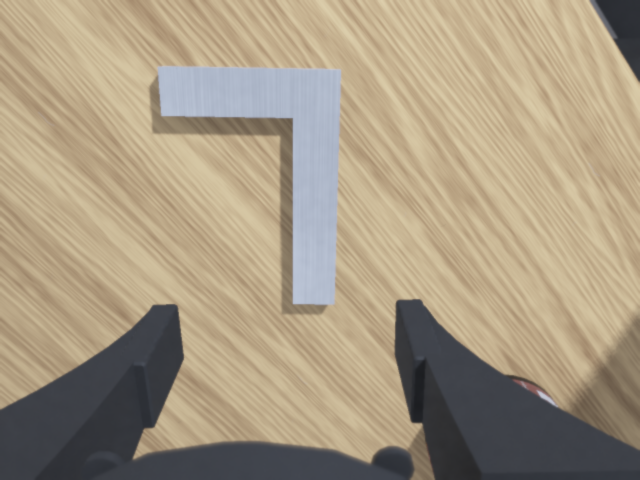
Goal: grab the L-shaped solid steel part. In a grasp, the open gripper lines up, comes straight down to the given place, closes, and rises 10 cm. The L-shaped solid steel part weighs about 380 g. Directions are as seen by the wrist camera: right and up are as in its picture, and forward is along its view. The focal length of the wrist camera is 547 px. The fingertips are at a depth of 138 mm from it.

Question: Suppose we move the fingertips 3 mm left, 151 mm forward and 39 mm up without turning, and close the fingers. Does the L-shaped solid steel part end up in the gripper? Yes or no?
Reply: Yes

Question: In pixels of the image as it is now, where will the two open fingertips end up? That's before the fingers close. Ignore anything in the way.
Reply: [248, 210] and [350, 208]
